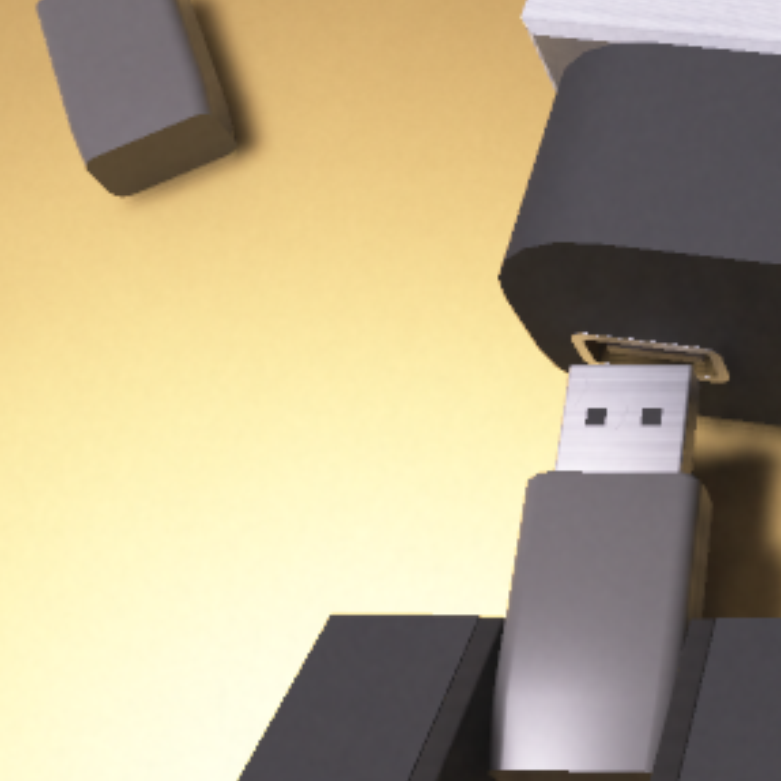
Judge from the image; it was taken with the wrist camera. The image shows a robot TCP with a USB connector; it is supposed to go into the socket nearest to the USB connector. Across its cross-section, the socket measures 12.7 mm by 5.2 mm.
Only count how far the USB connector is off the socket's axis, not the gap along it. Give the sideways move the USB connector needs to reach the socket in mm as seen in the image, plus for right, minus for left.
+1.0 mm
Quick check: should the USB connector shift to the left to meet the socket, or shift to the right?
It should shift to the right.
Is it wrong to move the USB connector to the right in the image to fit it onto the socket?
No
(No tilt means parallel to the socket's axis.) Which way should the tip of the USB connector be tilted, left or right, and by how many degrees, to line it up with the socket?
Right, 7 degrees
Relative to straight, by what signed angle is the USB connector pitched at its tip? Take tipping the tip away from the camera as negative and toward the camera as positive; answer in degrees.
-5°
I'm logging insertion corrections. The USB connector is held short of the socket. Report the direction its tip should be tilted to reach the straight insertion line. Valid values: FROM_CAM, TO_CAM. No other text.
TO_CAM
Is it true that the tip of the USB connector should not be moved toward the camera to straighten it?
No
